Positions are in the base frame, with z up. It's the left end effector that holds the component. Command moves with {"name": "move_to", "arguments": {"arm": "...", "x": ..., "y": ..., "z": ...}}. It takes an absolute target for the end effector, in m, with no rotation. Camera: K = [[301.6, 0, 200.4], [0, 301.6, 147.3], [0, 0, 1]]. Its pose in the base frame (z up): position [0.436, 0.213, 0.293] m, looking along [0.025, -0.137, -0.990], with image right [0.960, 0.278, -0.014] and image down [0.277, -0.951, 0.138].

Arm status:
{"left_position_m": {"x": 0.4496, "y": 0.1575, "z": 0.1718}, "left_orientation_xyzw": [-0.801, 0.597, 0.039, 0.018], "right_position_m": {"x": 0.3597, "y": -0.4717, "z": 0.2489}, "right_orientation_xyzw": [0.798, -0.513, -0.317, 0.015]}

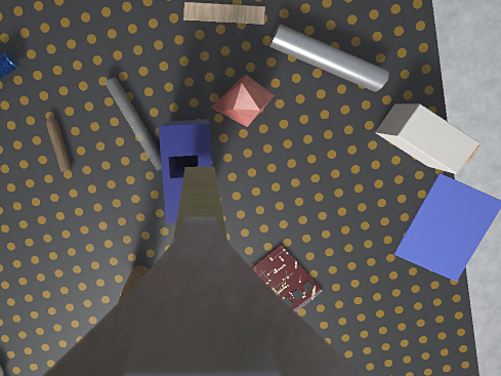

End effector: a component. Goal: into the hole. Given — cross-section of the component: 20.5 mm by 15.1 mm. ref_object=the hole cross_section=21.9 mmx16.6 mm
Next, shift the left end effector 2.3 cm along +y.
{"name": "move_to", "arguments": {"arm": "left", "x": 0.4496, "y": 0.1805, "z": 0.1718}}
